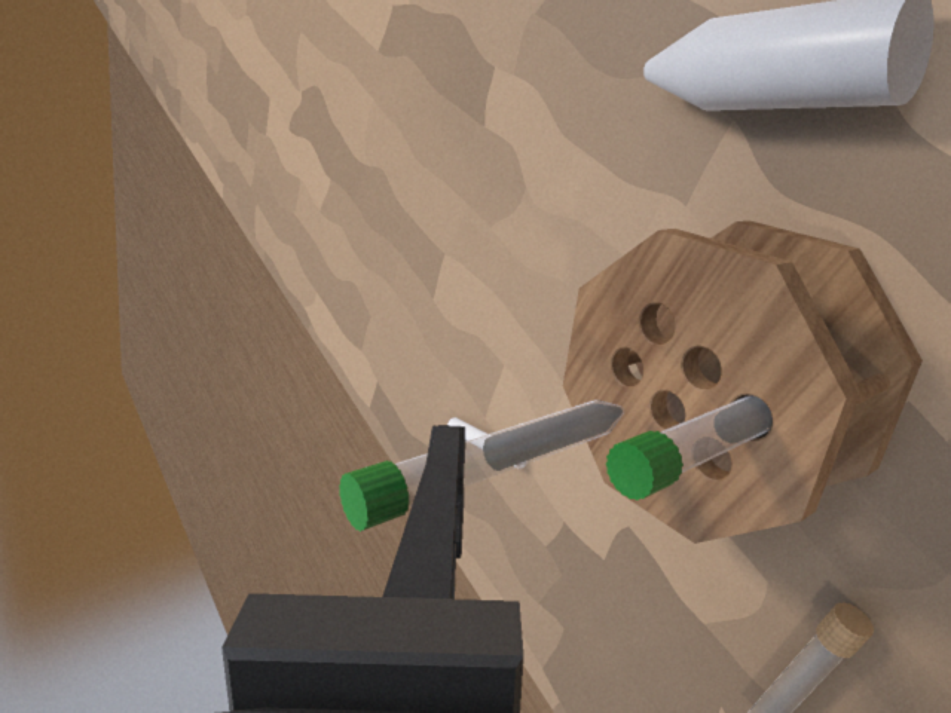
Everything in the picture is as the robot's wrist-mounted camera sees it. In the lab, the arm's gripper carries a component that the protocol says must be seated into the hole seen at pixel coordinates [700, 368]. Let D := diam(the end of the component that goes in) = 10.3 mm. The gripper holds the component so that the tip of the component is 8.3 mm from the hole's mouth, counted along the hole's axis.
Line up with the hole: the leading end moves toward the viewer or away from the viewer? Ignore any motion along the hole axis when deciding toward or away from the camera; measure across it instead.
toward

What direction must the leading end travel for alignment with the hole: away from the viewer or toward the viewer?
toward

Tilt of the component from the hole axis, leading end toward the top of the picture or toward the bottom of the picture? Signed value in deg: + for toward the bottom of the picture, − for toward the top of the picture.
0

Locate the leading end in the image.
(621, 410)

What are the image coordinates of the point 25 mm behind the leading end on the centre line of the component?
(561, 430)

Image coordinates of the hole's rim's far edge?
(683, 374)

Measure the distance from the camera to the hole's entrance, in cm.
19.0 cm

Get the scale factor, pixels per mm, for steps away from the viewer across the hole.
3.1

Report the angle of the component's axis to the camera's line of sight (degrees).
43

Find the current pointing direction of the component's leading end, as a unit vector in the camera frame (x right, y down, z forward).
[0.79, -0.18, 0.59]

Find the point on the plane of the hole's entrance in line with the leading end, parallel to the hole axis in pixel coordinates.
(639, 403)
